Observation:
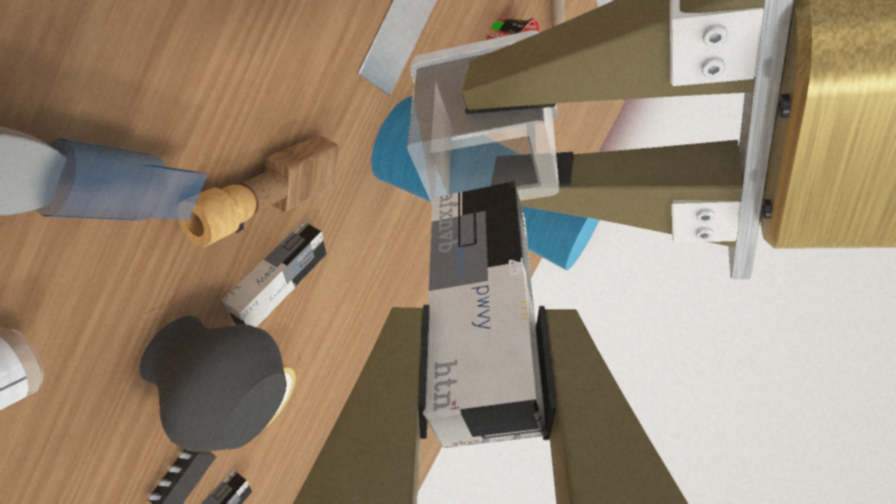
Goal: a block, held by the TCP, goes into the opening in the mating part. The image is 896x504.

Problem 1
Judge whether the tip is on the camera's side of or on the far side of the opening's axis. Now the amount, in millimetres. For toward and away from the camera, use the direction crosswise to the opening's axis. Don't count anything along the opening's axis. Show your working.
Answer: Tip at [479, 206], opening at [485, 170]
Gap along the axis ≈ 17.3 mm
Pushed straight in, it lands at [479, 155]
Its miss has a component of 14.6 px towards the camera
Scale that way ≈ 2.7 px/mm
Offset = 14.6 / 2.7 = 5.4 mm
=> 5.4 mm to the camera's side

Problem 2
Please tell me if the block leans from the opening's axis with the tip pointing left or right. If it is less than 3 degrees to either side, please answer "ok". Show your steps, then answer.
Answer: Tip at [479, 206]
50 mm back along its center line: [485, 382]
If it were straight, that would be at [477, 399]
The difference has a component of 7.8 px right
At about 5.19 px/mm, that's 7.8 / 5.19 = 1.5 mm
Its back end leans asin(1.5 / 50) = 2° that way, so its tip points left
=> ok

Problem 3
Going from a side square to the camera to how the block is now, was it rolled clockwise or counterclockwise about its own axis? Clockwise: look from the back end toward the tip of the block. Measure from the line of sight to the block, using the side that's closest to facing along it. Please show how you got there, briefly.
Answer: Across its tip, its midline runs from [442, 214] to [517, 199]
Square to the camera, that would run from [440, 208] to [517, 205]
So it's rolled about 12° counterclockwise
=> counterclockwise

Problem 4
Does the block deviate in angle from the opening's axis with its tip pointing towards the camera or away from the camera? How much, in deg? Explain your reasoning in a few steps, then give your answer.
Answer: If it were straight, the block would be seen about 49° from end-on
It's seen about 42° from end-on
Its back end leans 49 - 42 = 7° towards the camera, so its tip points away from the camera
=> 7 degrees away

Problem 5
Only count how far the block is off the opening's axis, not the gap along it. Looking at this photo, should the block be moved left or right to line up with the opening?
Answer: It should be moved right.

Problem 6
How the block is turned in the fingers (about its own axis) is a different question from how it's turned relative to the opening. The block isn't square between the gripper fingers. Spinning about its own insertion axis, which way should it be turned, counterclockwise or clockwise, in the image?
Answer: clockwise

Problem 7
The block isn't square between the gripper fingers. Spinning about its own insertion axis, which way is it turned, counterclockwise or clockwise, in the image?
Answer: counterclockwise

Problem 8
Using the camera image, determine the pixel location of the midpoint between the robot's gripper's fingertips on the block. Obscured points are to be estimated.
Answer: [482, 323]

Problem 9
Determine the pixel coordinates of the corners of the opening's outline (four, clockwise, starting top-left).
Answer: [430, 155], [526, 138], [538, 185], [448, 199]

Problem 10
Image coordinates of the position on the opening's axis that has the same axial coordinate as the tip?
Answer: [485, 220]
